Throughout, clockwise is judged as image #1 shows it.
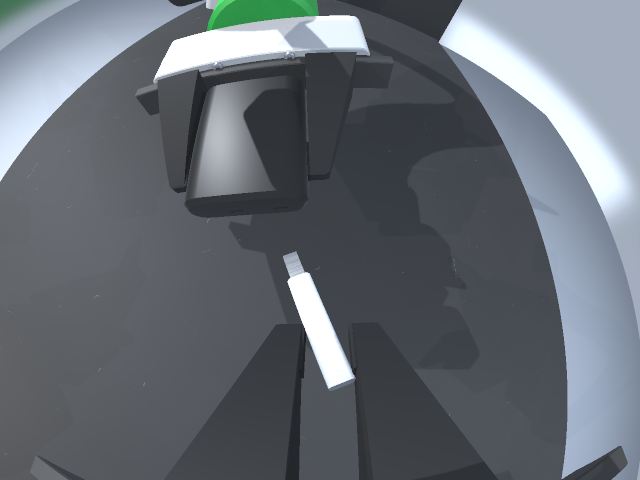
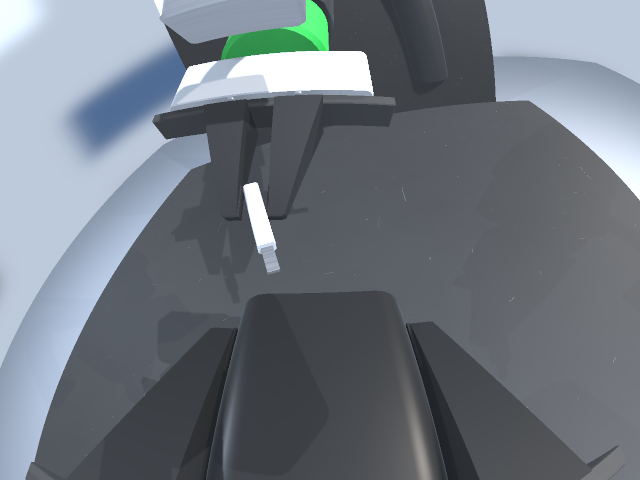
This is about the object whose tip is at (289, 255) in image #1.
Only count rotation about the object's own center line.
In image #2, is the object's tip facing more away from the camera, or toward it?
Toward
